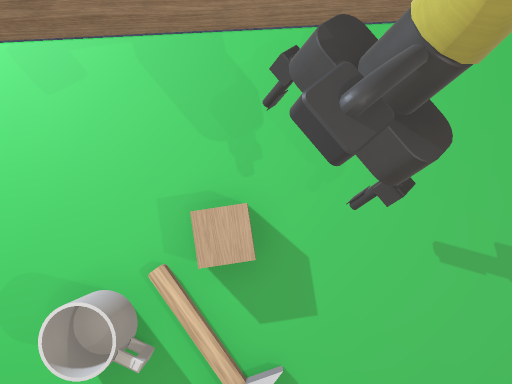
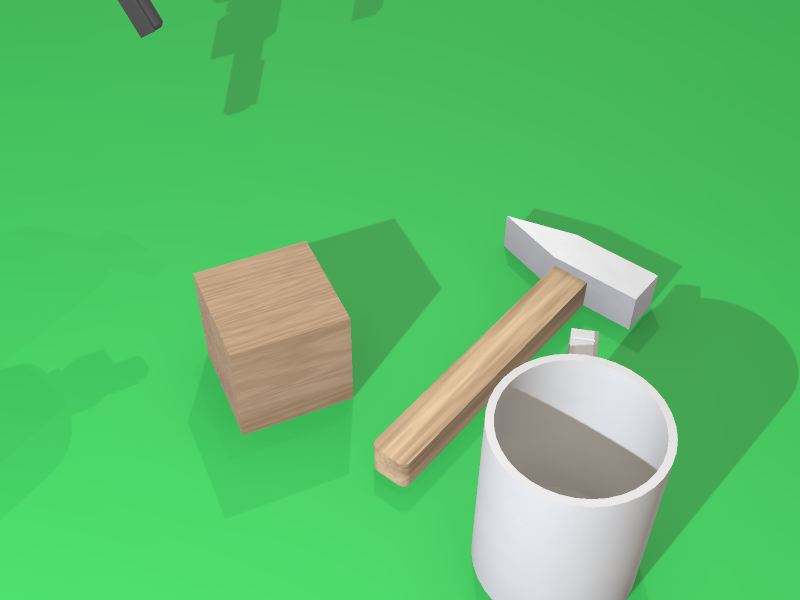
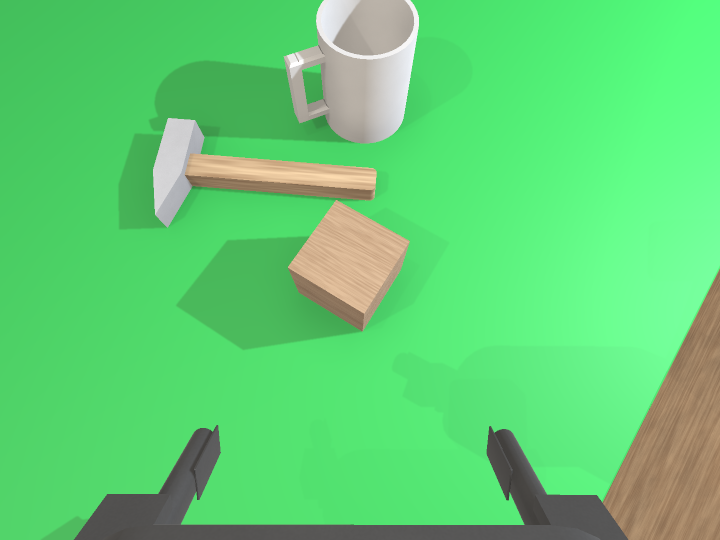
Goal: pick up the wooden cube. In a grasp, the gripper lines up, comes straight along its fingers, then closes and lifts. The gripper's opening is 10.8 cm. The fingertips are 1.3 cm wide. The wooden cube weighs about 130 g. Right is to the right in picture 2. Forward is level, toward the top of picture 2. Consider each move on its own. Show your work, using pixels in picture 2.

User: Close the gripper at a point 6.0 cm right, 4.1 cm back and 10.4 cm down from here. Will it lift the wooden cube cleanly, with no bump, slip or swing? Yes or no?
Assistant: Open fingertips: (135, 370) and (277, 245)
Their height above the table: 3.4 cm
Way in: clear.
The fingers overlap it by 1.3 cm from their tips.
They meet a corner or a slope.
That's too steep for friction to hold.
Answer: No

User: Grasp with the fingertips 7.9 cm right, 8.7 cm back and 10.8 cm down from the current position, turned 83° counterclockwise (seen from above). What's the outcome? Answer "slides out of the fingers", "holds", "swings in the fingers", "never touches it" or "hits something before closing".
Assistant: Open fingertips: (167, 324) and (320, 439)
Their height above the table: 3.0 cm
Way in: clear.
The fingers overlap it by 2.4 cm from their tips.
They meet a corner or a slope.
That's too steep for friction to hold.
Answer: slides out of the fingers
